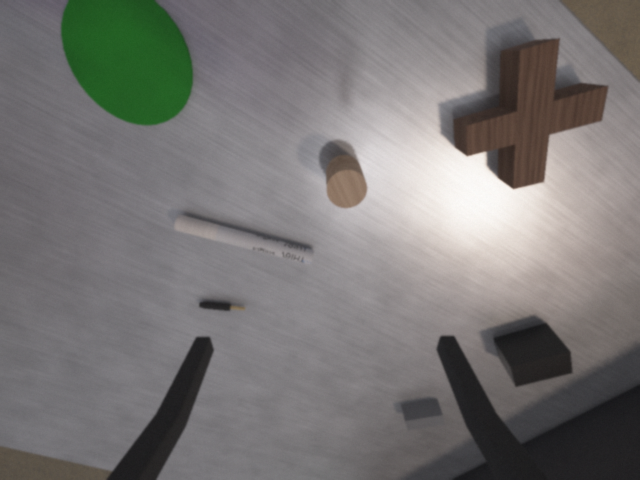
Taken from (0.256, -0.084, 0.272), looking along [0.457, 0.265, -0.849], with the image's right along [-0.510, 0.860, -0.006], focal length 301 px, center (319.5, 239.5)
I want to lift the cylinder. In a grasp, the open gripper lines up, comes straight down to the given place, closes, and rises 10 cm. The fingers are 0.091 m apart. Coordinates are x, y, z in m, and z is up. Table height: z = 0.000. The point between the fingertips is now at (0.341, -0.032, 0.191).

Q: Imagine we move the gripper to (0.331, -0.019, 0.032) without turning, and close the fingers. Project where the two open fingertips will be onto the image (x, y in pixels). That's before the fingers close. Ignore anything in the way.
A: (288, 188) and (395, 187)

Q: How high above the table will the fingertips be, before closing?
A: 0.032 m

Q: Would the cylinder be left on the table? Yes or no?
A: No
